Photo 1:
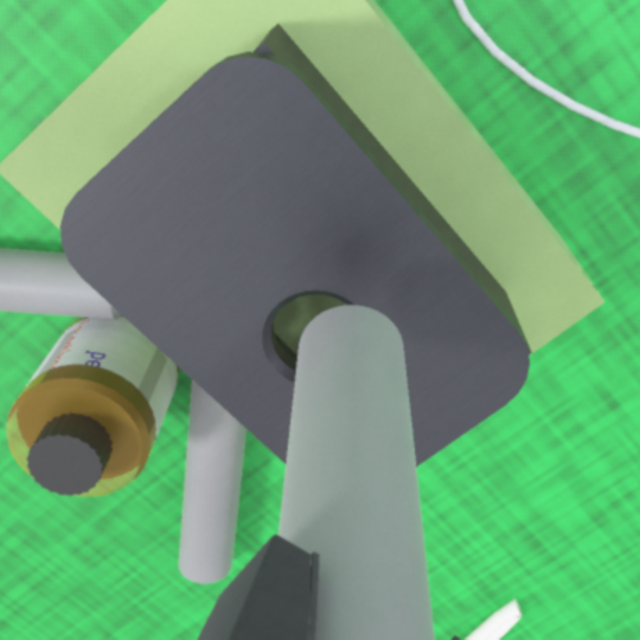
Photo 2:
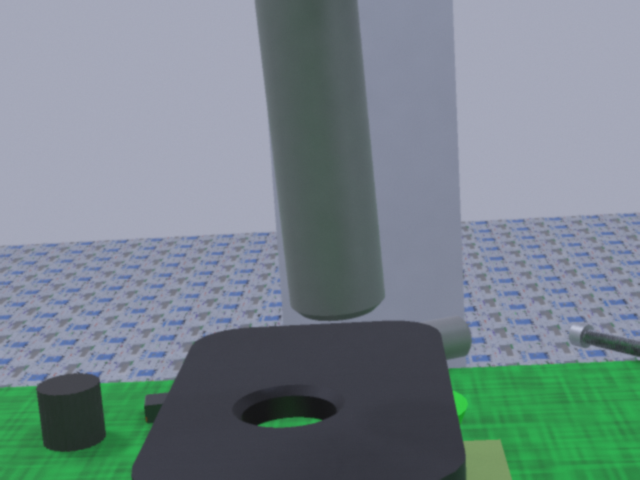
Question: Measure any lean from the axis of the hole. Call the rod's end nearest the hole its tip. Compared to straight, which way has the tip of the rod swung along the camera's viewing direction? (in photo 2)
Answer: Away from the camera
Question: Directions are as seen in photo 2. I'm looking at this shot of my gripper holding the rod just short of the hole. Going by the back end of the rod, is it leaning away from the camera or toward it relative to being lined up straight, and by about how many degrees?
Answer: Toward the camera, 2°
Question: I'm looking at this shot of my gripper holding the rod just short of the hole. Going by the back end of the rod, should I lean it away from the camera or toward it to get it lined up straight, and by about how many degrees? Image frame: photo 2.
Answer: Away from the camera, 2°
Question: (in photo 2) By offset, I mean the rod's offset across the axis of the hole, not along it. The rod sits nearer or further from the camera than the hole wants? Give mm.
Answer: Further, 1 mm.
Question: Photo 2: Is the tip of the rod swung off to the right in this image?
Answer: Yes.
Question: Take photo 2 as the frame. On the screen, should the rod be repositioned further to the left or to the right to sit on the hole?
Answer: It should be repositioned further to the left.
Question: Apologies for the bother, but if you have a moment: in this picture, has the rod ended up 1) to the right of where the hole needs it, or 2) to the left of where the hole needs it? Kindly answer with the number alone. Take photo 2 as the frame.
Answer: 1
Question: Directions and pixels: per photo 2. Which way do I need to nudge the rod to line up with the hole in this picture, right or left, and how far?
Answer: Left, 13 mm
